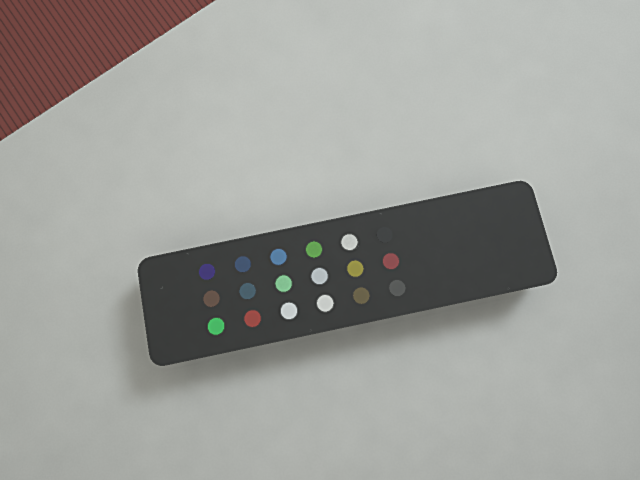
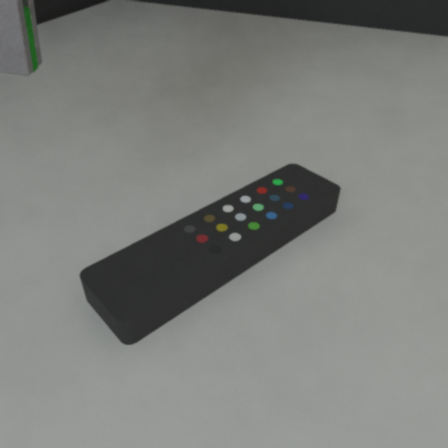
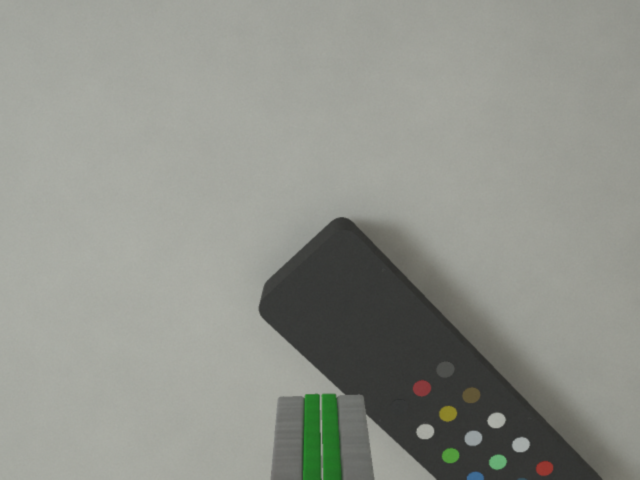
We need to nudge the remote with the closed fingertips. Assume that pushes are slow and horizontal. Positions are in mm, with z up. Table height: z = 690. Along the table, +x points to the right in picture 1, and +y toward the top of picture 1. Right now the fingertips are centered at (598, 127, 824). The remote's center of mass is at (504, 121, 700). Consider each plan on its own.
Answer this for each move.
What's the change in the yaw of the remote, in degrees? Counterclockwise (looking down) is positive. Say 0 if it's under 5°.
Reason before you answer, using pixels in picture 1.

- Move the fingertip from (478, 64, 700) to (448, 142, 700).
Center of mass: (345, 272)
Path: (286, 402) to (225, 227)
Looking along the push, its line passes 45 mm left of the center of mass.
Pushing on the left turns it clockwise.
Answer: -35

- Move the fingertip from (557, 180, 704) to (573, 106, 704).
Center of mass: (345, 272)
Path: (457, 144) to (501, 304)
Looking along the push, its line passes 64 mm left of the center of mass.
Pushing on the left turns it clockwise.
Answer: -30

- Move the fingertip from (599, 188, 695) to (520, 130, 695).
Center of mass: (345, 272)
Path: (535, 136) to (377, 252)
Looking along the push, its line passes 1 mm left of the center of mass.
The fingertip meets that side 66° from head-on, so it slides along it, and the force ends up left of the center of mass.
That turns it clockwise.
Answer: -18

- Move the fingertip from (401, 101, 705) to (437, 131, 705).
Center of mass: (345, 272)
Path: (113, 317) to (198, 248)
Looking along the push, its line passes 51 mm left of the center of mass.
Pushing on the left turns it clockwise.
Answer: -12

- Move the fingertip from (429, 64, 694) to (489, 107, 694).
Center of mass: (345, 272)
Path: (181, 398) to (313, 303)
Looking along the push, its line passes 3 mm right of the center of mass.
The fingertip meets that side 66° from head-on, so it slides along it, and the force ends up left of the center of mass.
That turns it clockwise.
Answer: -16
